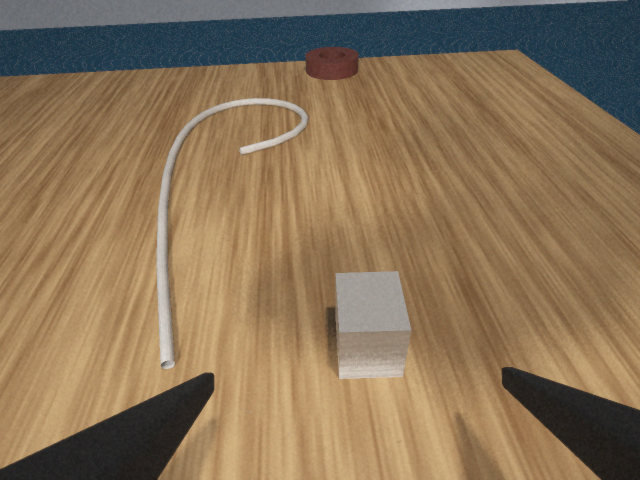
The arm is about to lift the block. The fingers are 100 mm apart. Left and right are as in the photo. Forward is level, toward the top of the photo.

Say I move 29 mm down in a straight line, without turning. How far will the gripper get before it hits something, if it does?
All the way
